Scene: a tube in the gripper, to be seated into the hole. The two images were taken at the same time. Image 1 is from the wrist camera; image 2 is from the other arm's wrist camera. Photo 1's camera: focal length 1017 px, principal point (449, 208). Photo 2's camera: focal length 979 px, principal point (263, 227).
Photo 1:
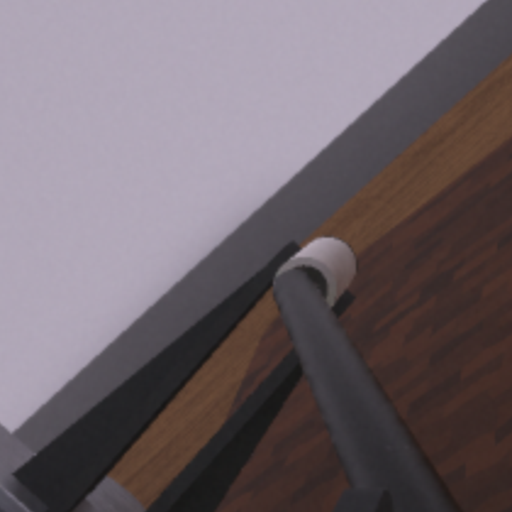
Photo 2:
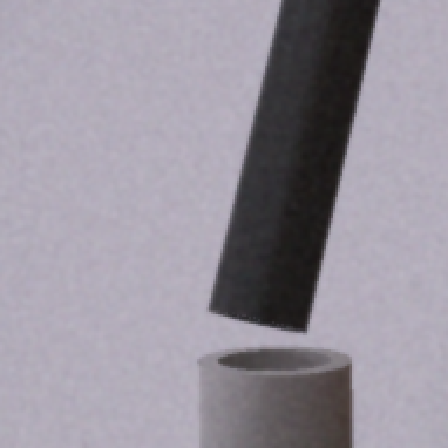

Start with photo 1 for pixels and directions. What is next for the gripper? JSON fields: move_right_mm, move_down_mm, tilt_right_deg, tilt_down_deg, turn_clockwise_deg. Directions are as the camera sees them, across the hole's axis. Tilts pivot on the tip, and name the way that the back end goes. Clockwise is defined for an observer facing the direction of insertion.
{"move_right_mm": 1.9, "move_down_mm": 0.5, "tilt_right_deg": -18, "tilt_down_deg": 1, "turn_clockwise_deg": 0}
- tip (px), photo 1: (293, 290)
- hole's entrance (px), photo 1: (304, 288)
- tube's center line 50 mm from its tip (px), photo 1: (318, 337)
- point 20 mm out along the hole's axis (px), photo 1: (286, 306)
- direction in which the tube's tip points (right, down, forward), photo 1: [-0.25, -0.11, 0.96]
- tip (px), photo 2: (257, 322)
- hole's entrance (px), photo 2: (274, 359)
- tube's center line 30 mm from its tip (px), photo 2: (319, 51)
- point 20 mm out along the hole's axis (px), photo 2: (272, 168)
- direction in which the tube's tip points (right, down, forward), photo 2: [-0.22, 0.96, -0.15]
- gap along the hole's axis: 4 mm
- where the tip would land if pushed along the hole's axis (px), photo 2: (257, 361)
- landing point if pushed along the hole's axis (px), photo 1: (297, 286)
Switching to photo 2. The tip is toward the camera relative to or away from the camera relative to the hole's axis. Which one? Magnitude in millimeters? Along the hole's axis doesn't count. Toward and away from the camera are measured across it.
toward, 1 mm
